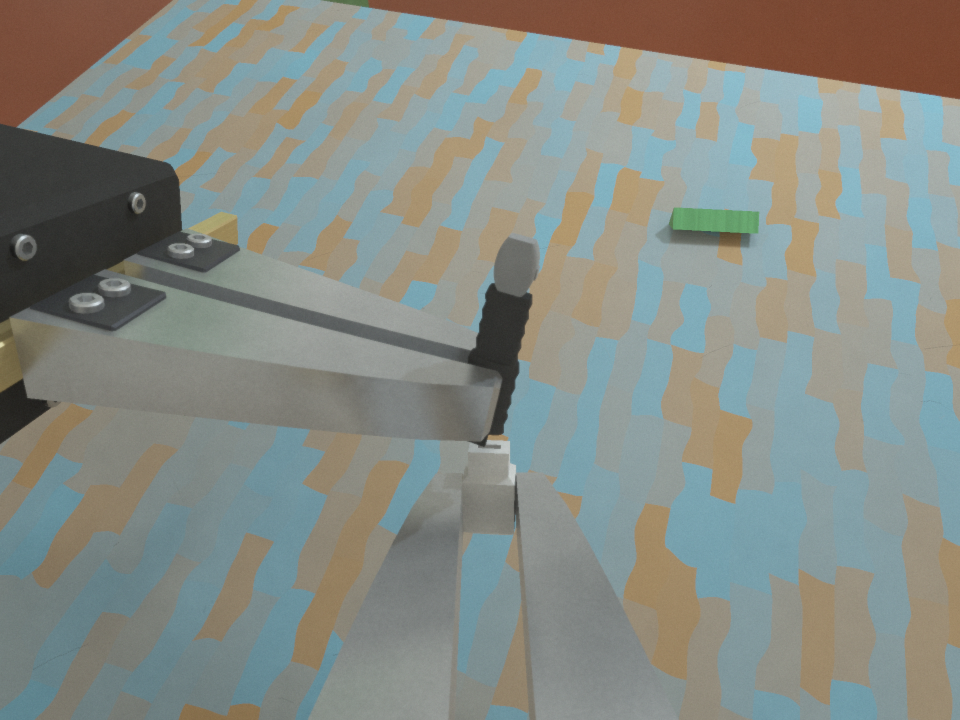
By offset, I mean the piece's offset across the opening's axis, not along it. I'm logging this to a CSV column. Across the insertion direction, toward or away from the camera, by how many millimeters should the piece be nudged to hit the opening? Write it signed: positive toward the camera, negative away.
-3.4
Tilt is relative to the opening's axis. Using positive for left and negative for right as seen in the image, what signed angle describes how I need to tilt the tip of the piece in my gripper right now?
-11°
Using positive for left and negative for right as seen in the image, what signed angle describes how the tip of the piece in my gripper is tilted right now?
11°
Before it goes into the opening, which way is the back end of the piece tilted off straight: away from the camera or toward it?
The back end is tilted 8° toward the camera.
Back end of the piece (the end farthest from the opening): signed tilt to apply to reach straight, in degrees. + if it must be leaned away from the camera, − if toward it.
8°
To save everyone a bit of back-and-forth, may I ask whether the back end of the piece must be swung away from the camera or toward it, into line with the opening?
Away
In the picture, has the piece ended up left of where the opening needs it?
Yes
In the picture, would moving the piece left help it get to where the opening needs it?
No
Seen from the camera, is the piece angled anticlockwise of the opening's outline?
No
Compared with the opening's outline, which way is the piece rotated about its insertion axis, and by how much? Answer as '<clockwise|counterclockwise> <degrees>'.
clockwise 10
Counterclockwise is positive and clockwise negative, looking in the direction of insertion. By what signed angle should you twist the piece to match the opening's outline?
+10°
